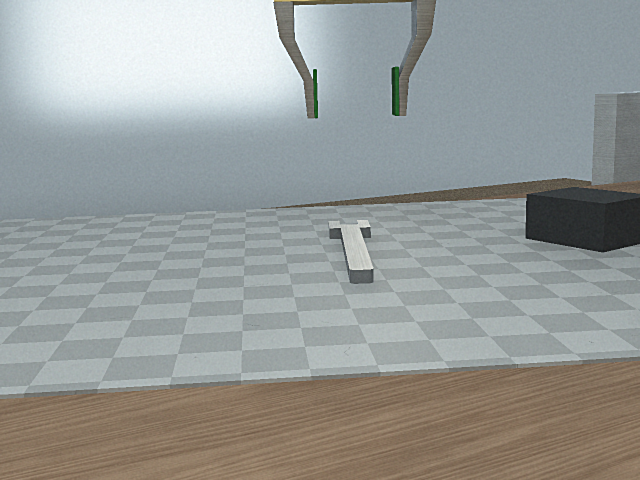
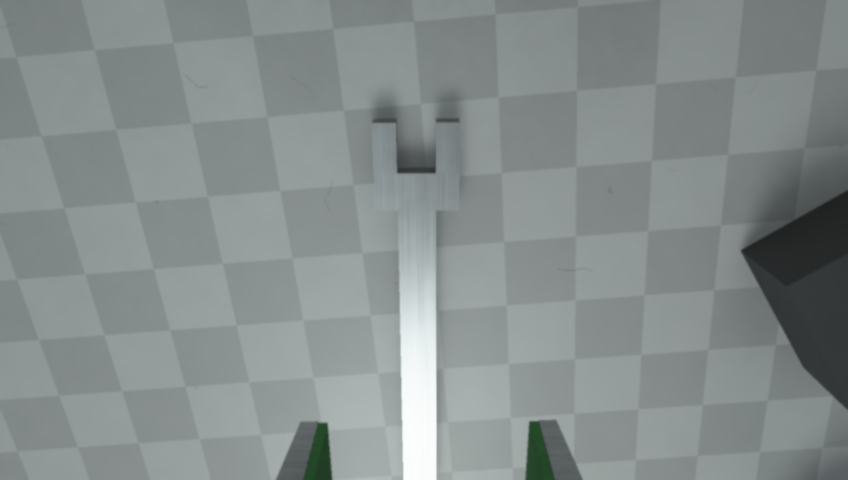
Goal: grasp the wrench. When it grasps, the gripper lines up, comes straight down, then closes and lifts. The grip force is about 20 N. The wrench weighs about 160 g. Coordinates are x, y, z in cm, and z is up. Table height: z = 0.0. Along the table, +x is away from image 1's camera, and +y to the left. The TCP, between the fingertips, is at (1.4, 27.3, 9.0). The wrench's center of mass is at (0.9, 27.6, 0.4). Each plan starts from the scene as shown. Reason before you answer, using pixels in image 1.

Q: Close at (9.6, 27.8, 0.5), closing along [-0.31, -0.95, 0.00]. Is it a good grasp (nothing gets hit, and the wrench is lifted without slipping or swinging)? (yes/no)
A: Open fingertips: (316, 220) and (377, 222)
Their height above the table: 0.5 cm
Way in: clear.
The fingers overlap it by 0.3 cm from their tips.
They only catch its edge, so the first finger pushes it aside.
Answer: no

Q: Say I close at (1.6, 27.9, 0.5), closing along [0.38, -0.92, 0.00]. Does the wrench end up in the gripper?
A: Open fingertips: (314, 245) and (381, 237)
Their height above the table: 0.5 cm
Way in: clear.
The fingers overlap it by 0.3 cm from their tips.
Width at the pads: 2.2 cm
Once gripped, the pads press on it head-on.
Weight: about 160 g
Center of mass: (353, 244), 0.7 cm horizontally from the middle of where it's gripped
The pads can hold that.
Answer: Yes.

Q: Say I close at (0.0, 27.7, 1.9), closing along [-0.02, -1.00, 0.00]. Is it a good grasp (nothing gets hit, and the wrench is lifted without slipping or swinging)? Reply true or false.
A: Open fingertips: (314, 226) and (389, 224)
Their height above the table: 1.9 cm
Way in: clear.
Between the pads: nothing. They close 1.1 cm short of it.
Answer: false

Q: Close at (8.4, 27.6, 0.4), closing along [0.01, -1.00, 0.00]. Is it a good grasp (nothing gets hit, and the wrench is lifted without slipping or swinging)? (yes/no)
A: Open fingertips: (317, 226) and (382, 224)
Their height above the table: 0.4 cm
Way in: clear.
The fingers overlap it by 0.4 cm from their tips.
Width at the pads: 2.9 cm
Once gripped, the pads press on it head-on.
Weight: about 160 g
Center of mass: (353, 244), 7.0 cm horizontally from the middle of where it's gripped
The pads can hold that.
Answer: yes

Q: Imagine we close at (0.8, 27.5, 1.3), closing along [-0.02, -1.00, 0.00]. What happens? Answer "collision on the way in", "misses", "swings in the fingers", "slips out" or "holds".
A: Open fingertips: (317, 233) and (391, 231)
Their height above the table: 1.3 cm
Way in: clear.
Between the pads: nothing. They close 0.5 cm short of it.
Answer: misses

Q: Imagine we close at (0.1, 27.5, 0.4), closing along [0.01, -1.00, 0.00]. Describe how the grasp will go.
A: Open fingertips: (317, 248) and (392, 246)
Their height above the table: 0.4 cm
Way in: clear.
The fingers overlap it by 0.4 cm from their tips.
Width at the pads: 1.2 cm
Once gripped, the pads press on it head-on.
Weight: about 160 g
Center of mass: (353, 244), 0.9 cm horizontally from the middle of where it's gripped
The pads can hold that.
Answer: It's held firmly, and lifts cleanly.

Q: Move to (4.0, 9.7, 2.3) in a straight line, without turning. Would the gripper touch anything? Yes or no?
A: Path of the gripper's tip: (355, 116) to (604, 203)
Height above the table: 9.0 cm to 2.3 cm
After 16.5 cm, a finger hits the box at (539, 195).
Answer: Yes
